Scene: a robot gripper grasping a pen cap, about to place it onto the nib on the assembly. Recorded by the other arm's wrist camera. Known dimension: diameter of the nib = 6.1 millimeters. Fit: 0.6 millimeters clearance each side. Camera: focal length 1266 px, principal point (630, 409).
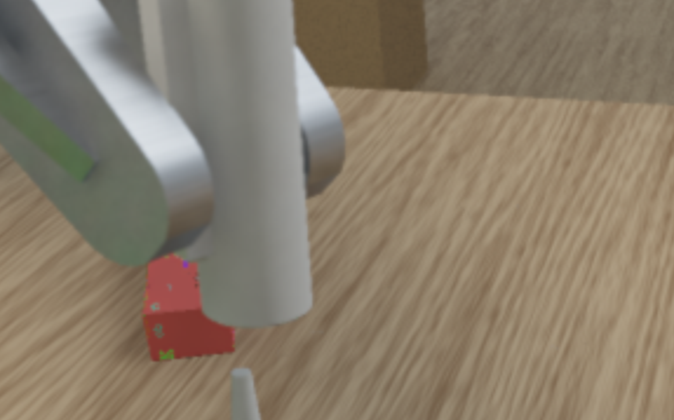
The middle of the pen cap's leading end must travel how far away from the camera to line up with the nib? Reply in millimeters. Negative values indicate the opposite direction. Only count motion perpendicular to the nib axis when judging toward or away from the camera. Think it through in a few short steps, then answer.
Leading end at (258, 307), nib at (240, 372)
Gap along the axis ≈ 7.3 mm
Pushed straight on, it lands at (264, 379)
Its miss has a component of 9.1 px towards the camera
Scale that way ≈ 4.71 px/mm
Offset = 9.1 / 4.71 = 1.9 mm
Final answer: 1.9

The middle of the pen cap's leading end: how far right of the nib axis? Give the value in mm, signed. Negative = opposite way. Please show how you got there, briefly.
Leading end at (258, 307), nib at (240, 372)
Gap along the axis ≈ 7.3 mm
Pushed straight on, it lands at (264, 379)
Its miss has a component of 22.8 px right
Scale that way ≈ 11.09 px/mm
Offset = 22.8 / 11.09 = 2.1 mm
Final answer: 2.1
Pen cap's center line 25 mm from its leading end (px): (232, 26)
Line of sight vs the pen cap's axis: 67°
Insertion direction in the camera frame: [-0.06, 0.88, 0.47]
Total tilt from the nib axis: 0°
